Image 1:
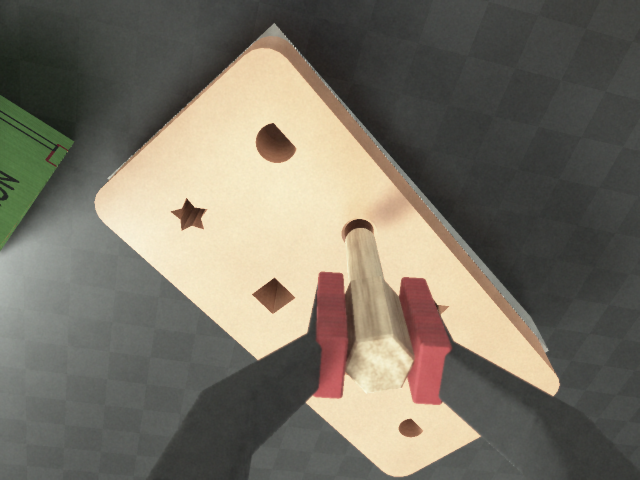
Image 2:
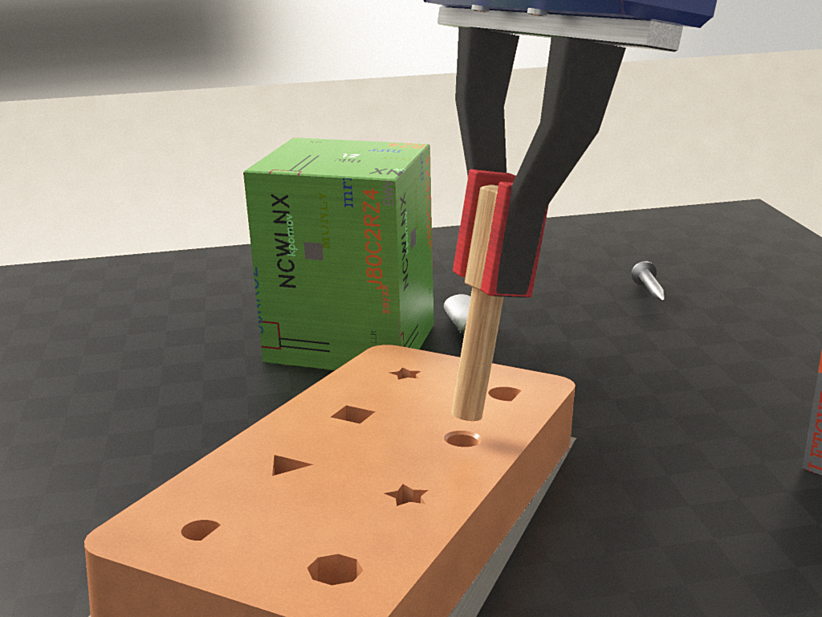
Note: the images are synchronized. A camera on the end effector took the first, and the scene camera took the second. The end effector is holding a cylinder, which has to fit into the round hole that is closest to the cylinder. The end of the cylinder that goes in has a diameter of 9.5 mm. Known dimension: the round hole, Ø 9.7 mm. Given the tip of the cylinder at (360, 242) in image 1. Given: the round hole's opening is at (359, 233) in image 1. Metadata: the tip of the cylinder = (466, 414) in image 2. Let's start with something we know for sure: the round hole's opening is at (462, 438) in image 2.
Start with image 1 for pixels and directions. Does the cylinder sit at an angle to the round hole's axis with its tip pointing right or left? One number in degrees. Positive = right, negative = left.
-1

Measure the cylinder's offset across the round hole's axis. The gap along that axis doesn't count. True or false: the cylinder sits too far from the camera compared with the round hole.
False

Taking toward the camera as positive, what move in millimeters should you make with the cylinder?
-1 mm

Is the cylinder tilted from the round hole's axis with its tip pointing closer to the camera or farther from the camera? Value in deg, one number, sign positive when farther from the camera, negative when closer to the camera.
7

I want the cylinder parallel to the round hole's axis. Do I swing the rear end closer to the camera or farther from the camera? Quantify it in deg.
farther, 7 degrees

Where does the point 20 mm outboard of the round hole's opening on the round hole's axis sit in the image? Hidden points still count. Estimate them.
(361, 264)

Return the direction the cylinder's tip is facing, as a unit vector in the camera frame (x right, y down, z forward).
[0.01, -0.34, 0.94]

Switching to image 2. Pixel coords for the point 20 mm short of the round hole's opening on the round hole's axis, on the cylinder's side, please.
(465, 377)

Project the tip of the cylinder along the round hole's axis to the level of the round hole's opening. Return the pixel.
(465, 438)

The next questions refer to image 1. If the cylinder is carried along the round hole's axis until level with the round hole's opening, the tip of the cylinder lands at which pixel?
(359, 231)
